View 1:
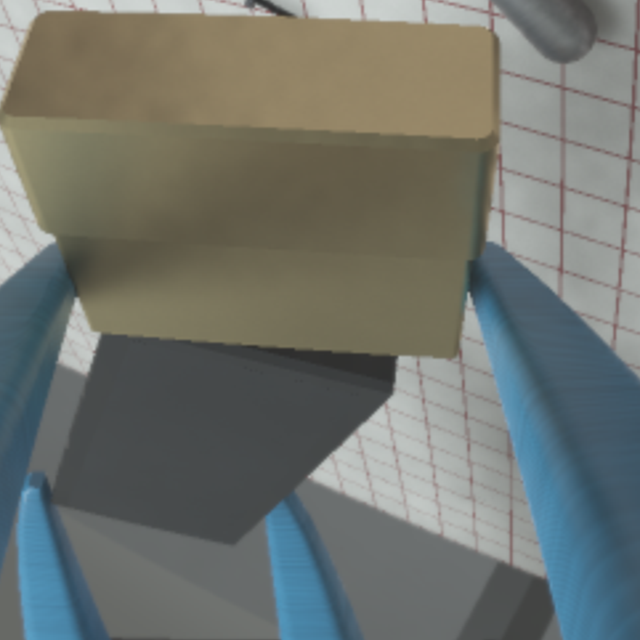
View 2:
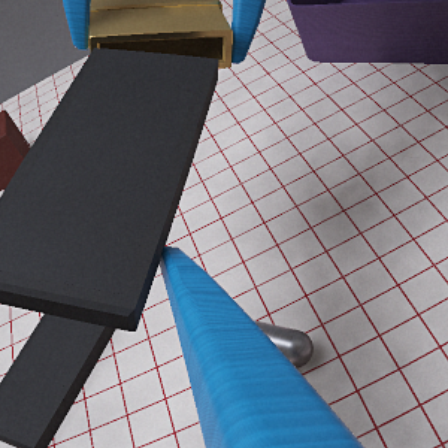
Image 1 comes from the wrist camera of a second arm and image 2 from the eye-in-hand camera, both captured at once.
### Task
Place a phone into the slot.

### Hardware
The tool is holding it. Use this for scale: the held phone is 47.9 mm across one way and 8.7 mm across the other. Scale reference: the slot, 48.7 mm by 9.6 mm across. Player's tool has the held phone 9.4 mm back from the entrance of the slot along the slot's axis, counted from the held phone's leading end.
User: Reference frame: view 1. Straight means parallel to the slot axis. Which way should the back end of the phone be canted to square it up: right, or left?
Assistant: It should be canted right.
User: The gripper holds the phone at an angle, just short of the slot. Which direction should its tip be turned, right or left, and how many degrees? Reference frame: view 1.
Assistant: Left, 17.7 degrees
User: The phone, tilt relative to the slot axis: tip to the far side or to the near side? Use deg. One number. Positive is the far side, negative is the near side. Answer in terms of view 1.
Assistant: -9.6
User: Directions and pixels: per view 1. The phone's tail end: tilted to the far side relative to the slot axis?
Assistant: Yes
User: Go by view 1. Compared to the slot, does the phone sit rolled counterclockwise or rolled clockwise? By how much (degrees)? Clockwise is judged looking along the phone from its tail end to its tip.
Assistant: Counterclockwise, 0.9 degrees
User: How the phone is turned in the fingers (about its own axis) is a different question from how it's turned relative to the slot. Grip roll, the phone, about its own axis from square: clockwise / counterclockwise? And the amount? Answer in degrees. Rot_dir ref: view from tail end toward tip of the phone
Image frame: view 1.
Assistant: Counterclockwise, 8.0 degrees
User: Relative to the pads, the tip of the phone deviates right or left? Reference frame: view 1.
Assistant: Right
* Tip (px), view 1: (259, 333)
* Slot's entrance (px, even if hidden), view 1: (276, 299)
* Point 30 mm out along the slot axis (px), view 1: (288, 390)
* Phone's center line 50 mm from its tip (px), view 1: (198, 428)
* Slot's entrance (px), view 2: (162, 52)
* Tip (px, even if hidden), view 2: (156, 61)
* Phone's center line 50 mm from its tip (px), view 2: (119, 138)
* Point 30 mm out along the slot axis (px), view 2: (171, 87)
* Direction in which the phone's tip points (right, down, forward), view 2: [0.33, -0.68, 0.65]
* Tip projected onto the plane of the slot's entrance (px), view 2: (153, 50)
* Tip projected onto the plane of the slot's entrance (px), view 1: (254, 301)
